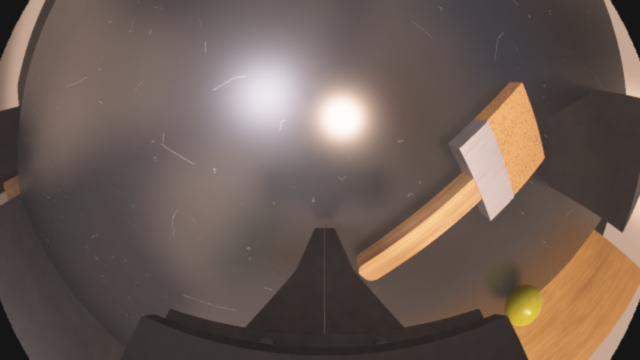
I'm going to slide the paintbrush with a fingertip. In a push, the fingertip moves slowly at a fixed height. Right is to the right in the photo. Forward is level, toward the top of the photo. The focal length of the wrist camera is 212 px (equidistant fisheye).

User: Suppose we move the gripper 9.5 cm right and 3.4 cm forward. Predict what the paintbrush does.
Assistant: It slides along with almost no turn.

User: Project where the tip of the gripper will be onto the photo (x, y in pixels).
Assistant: (478, 176)

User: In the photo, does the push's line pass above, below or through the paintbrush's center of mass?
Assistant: Through it

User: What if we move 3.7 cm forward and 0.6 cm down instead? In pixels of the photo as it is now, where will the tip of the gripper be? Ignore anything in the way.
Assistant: (325, 164)
